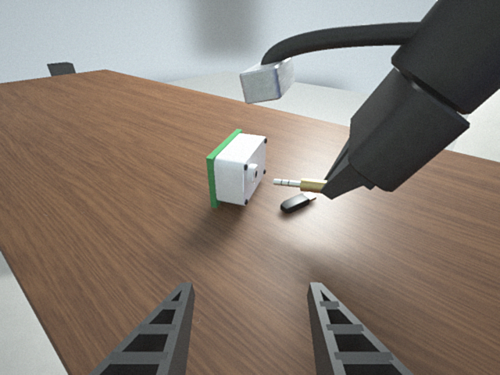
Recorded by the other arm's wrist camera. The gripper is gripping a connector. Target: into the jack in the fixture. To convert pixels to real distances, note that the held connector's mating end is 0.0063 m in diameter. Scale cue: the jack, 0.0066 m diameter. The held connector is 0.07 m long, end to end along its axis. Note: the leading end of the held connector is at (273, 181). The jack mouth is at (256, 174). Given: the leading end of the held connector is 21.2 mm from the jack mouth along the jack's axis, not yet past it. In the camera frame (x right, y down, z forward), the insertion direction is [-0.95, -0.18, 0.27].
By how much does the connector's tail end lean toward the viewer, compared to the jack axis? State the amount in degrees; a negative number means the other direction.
+7.9

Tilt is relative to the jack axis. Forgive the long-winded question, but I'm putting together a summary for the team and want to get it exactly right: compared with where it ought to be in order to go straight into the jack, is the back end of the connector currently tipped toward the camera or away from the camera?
Toward

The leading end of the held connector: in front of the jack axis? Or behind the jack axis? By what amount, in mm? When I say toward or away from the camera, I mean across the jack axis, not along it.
Hard to tell from this view: somewhere between 11.0 mm in front and 7.0 mm behind. A closer look or another angle would help.

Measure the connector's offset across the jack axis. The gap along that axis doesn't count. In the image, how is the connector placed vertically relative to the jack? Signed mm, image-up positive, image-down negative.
-4.7 mm

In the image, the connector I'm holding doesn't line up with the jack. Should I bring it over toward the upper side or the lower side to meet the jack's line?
upper

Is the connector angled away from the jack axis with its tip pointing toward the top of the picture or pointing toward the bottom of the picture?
Down

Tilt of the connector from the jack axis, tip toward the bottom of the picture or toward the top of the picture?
Down
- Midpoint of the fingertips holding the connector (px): (326, 191)
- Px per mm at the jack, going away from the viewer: 0.2
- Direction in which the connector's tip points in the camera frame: [-0.91, -0.11, 0.40]
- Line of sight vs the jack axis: 74.9°
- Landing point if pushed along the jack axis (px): (254, 178)
